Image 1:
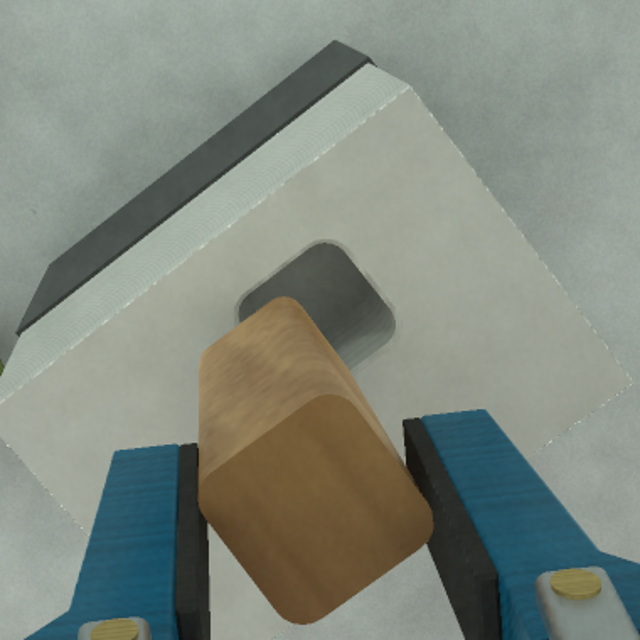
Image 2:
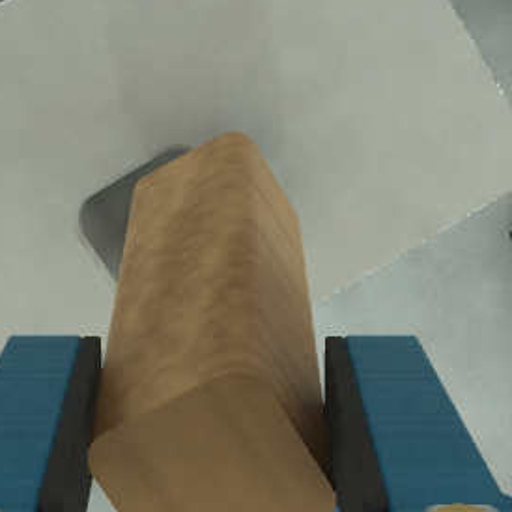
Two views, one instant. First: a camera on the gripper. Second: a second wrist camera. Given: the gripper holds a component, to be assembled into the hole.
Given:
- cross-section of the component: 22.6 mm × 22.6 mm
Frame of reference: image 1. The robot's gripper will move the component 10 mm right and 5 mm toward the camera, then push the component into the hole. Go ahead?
Not yet. Tilt the component's rear end 7.2° away from the camera, pivoting on its tip. Then make that move, and slide it straight in.
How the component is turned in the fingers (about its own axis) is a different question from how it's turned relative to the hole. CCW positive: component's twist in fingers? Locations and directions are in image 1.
+29.9°
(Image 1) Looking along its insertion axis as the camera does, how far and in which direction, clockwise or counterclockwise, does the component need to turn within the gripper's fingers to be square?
It needs to turn 29.9° clockwise in the fingers.
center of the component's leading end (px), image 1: (275, 372)
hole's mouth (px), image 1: (317, 321)
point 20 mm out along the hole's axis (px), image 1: (329, 355)
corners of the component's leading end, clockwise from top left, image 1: (190, 360), (288, 288), (360, 384), (262, 455)
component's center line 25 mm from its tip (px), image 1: (285, 405)
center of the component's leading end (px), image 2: (217, 209)
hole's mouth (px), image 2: (163, 233)
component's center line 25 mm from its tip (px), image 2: (215, 276)
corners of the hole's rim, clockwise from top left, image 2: (67, 211), (185, 140), (259, 255), (141, 324)
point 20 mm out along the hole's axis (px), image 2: (158, 271)
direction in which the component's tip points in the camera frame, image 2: [0.01, -0.31, 0.95]
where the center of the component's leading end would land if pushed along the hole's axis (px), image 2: (216, 197)
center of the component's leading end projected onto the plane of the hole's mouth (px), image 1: (272, 358)
